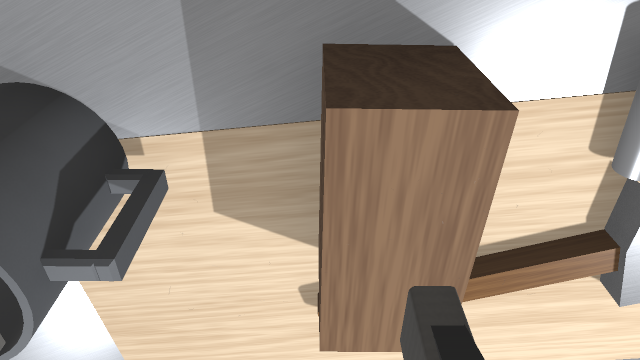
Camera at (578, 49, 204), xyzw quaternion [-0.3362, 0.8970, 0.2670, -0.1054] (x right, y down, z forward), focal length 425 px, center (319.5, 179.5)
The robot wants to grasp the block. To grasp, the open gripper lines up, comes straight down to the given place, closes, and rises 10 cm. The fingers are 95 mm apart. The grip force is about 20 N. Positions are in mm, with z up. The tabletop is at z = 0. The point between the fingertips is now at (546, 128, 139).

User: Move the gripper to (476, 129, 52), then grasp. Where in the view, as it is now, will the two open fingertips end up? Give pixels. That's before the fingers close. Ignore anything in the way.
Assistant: (267, 228) and (472, 228)

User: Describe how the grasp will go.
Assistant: It's held firmly, and lifts cleanly.

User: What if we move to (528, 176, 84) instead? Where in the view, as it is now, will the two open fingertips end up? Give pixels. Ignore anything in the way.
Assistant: (82, 282) and (320, 282)
